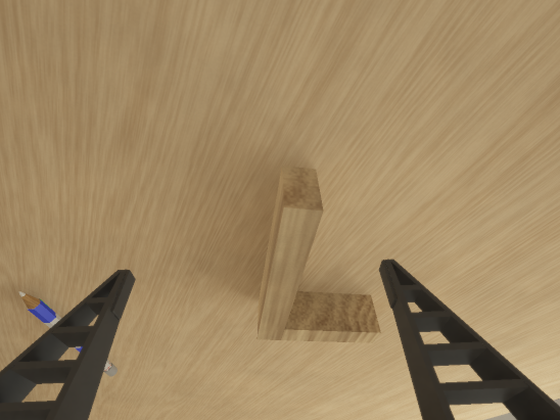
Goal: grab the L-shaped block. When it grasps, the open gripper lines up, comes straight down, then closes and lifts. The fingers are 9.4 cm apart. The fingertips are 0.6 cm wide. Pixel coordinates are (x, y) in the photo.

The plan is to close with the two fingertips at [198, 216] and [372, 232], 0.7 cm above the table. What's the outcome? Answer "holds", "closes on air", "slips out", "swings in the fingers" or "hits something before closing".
holds
